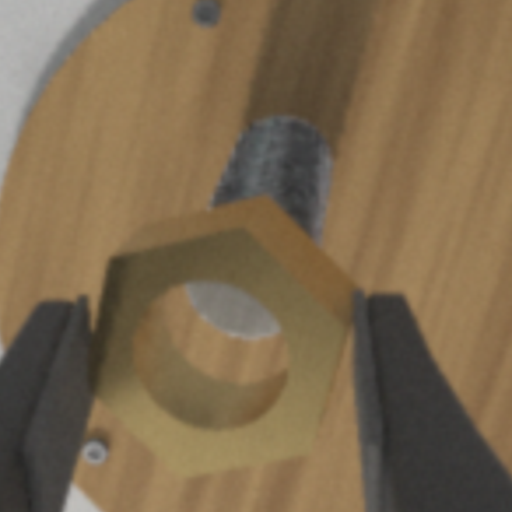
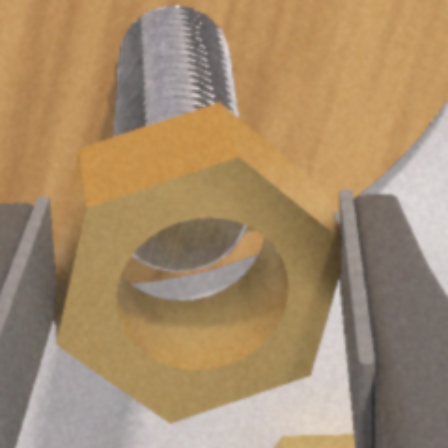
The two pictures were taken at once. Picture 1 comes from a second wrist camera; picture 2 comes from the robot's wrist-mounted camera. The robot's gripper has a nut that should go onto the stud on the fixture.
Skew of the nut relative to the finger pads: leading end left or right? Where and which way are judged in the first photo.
right
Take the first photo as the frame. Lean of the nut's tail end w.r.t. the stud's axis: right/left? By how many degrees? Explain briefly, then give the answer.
Leading end at [236, 315]
10 mm back along its center line: [217, 345]
If it were straight, that would be at [226, 349]
The difference has a component of 9.9 px left
At about 9.38 px/mm, that's 9.9 / 9.38 = 1.1 mm
Its tail end leans asin(1.1 / 10) = 6° that way, so its leading end points right
So: left, 6 deg
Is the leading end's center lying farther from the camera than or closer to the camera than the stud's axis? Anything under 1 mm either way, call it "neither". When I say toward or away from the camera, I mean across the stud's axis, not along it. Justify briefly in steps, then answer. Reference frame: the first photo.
The first photo: leading end at [236, 315], stud at [248, 279]
The second photo: leading end at [186, 230], stud at [179, 210]
Let g be the gap along the axis, d the offset away from the first photo's camera, and s the offset to the right in the first photo
s ≈ -0.2 mm
In the first photo it looks 4.3 mm out along the axis: 0.36 g + 0.93 d = 4.3
In the second photo it looks 2.0 mm out along the axis: 0.42 g - 0.87 d - 0.26 s = 2.0
Solving: g = 7.9 mm, d = 1.6 mm
So: farther
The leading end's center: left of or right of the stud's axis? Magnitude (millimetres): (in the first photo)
left, 0.2 mm
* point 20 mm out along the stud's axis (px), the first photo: [229, 345]
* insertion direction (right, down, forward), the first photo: [0.06, -0.31, 0.95]
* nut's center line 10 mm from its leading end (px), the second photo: [198, 277]
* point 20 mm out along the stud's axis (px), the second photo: [183, 296]
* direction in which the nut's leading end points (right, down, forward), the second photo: [-0.18, -0.40, 0.90]
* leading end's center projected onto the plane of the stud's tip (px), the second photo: [185, 199]
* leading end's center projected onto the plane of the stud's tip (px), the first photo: [243, 290]
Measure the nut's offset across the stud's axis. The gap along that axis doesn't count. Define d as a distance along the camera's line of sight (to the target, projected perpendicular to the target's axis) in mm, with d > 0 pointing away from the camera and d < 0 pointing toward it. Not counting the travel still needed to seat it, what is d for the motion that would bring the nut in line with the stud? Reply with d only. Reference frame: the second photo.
1.4
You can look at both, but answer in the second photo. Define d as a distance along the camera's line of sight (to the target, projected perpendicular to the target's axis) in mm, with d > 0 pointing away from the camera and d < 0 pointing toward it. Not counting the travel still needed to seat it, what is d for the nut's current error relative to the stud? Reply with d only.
-1.4
